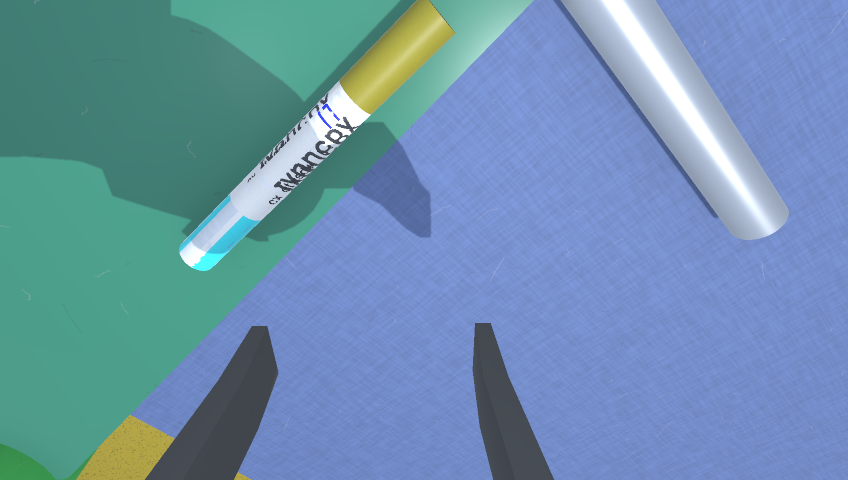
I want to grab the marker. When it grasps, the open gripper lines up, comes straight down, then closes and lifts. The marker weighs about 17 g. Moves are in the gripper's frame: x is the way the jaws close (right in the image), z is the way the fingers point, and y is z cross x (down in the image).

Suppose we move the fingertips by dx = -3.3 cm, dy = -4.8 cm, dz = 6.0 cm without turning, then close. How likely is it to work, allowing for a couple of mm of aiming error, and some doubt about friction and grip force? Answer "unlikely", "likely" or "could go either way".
likely

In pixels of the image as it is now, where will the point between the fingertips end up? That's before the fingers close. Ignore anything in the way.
[295, 147]

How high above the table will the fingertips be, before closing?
0.6 cm

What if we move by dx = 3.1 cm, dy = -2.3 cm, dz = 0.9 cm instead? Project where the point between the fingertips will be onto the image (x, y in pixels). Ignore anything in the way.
[467, 272]

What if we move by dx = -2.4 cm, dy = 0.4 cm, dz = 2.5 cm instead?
[317, 309]

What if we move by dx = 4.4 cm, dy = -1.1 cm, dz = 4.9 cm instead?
[492, 242]

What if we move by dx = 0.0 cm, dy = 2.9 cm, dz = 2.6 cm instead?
[384, 357]
